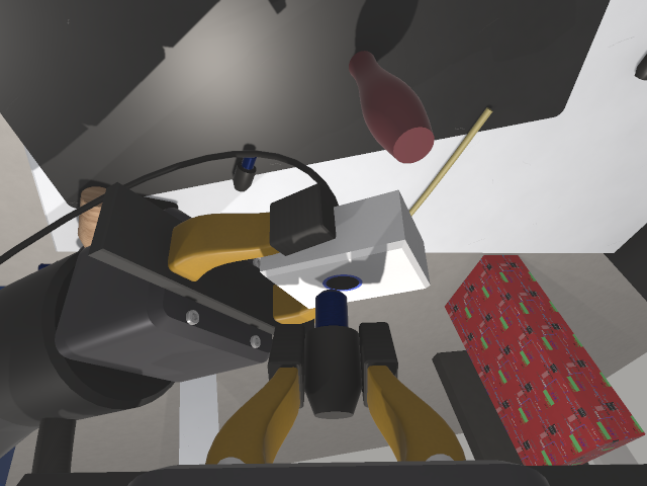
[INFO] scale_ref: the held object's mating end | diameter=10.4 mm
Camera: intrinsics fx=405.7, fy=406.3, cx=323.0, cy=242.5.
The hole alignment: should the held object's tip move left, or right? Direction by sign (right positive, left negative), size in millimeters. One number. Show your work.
Tip at (331, 294), hole at (342, 283)
Gap along the axis ≈ 3.3 mm
Pushed straight in, it lands at (330, 284)
Its miss has a component of 11.8 px left
Scale that way ≈ 3.05 px/mm
Offset = 11.8 / 3.05 = 3.9 mm
Answer: +3.9
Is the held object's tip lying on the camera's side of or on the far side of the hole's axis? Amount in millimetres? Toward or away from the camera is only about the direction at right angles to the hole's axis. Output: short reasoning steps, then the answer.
Tip at (331, 294), hole at (342, 283)
Gap along the axis ≈ 3.3 mm
Pushed straight in, it lands at (330, 284)
Its miss has a component of 1.5 px away from the camera
Scale that way ≈ 1.26 px/mm
Offset = 1.5 / 1.26 = 1.2 mm
Answer: Far side, 1.2 mm
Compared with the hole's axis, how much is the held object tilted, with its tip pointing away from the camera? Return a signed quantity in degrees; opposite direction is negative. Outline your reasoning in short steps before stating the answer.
Tip at (331, 294)
30 mm back along its center line: (333, 389)
If it were straight, that would be at (332, 390)
The difference has a component of 1.0 px towards the camera
At about 0.65 px/mm, that's 1.0 / 0.65 = 1.5 mm
Its back end leans asin(1.5 / 30) = 3° that way, so its tip points away from the camera
Answer: +3
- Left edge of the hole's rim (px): (326, 283)
